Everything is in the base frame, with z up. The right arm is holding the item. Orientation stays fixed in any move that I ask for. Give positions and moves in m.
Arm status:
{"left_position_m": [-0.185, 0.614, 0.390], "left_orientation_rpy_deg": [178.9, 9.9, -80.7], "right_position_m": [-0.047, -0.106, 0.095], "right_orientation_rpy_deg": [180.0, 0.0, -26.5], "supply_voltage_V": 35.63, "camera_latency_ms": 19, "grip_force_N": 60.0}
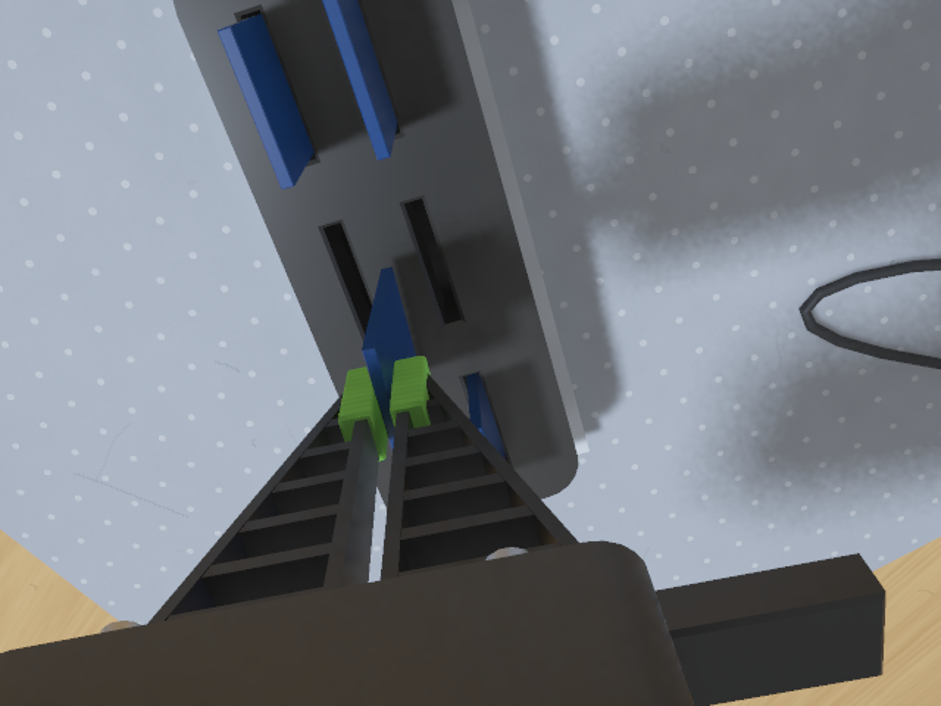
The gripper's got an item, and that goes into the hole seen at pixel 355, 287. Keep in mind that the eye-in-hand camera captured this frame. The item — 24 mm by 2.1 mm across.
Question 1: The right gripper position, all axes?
[-0.047, -0.106, 0.095]
